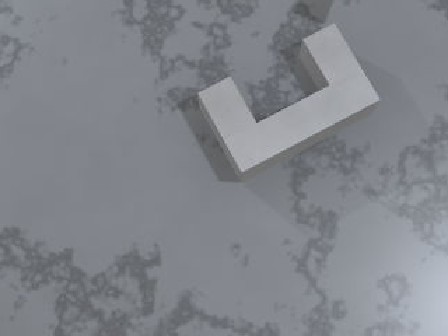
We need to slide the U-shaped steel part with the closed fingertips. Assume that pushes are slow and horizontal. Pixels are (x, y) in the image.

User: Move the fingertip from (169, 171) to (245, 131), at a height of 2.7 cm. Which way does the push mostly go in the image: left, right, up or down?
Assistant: right

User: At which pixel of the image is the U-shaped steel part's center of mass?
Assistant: (291, 110)

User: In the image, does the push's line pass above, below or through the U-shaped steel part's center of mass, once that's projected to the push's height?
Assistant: Through it

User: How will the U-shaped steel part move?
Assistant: It slides along with almost no turn.
